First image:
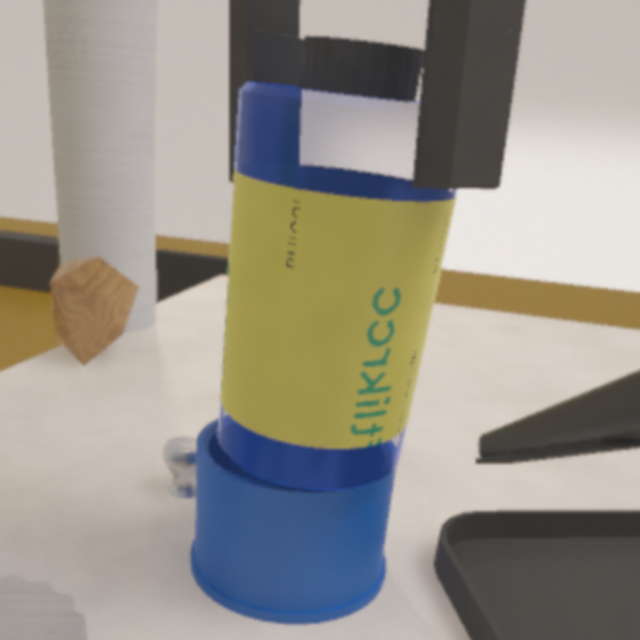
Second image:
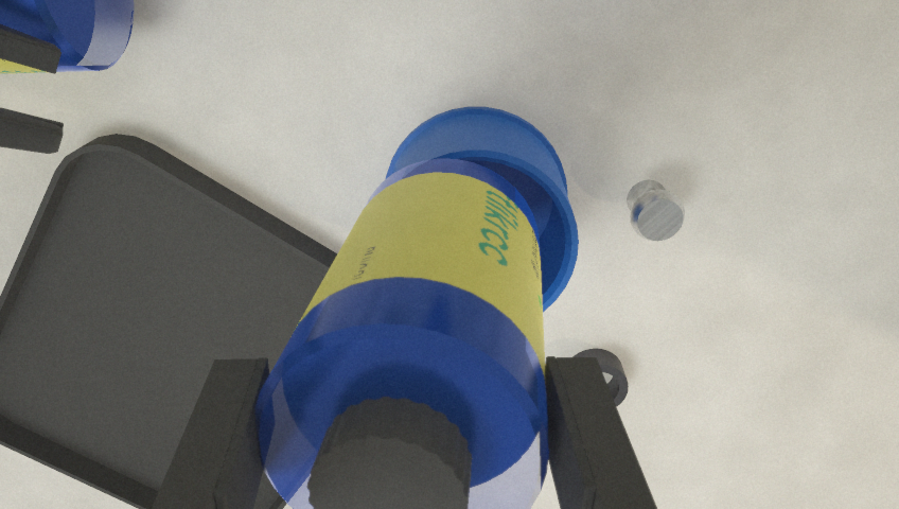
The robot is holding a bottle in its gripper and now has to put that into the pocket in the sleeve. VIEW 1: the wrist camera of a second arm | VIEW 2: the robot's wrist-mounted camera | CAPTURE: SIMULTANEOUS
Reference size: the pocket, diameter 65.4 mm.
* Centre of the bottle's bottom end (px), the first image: [308, 445]
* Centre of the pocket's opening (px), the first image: [297, 443]
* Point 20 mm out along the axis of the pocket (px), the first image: [301, 392]
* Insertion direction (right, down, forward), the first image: [-0.06, 0.89, 0.46]
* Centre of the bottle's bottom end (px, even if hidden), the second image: [448, 243]
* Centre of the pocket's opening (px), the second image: [475, 248]
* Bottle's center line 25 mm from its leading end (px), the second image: [440, 275]
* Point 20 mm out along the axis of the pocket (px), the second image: [475, 274]
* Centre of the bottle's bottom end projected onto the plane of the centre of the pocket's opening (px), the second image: [448, 238]
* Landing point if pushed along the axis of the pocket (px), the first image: [307, 455]
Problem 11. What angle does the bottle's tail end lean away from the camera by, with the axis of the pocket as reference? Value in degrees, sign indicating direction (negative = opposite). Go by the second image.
0
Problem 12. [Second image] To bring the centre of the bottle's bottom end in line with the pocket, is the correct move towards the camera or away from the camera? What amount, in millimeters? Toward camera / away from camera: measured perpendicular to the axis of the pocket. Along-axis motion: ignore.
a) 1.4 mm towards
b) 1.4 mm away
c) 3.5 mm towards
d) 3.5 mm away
d
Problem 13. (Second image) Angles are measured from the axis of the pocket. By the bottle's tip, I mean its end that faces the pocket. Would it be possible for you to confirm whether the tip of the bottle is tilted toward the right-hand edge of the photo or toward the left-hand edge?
It is tilted toward the right-hand edge.
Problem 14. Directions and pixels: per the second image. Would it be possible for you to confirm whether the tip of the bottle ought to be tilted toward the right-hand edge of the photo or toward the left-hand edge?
It ought to be tilted toward the left-hand edge.
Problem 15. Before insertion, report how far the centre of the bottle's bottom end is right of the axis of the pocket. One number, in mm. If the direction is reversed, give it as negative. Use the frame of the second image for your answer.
-9.9
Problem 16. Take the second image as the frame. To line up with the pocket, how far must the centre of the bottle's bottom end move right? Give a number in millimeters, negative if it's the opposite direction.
9.9
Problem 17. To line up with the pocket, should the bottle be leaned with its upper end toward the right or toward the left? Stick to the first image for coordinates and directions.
Its upper end should be leaned toward the left.
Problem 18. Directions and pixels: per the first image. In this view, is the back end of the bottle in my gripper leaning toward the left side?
No
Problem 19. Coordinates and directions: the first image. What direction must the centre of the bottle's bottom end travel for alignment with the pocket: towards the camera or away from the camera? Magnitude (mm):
9.6 mm away
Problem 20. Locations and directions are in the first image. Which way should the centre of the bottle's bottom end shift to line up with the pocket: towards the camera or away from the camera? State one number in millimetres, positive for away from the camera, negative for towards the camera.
9.6
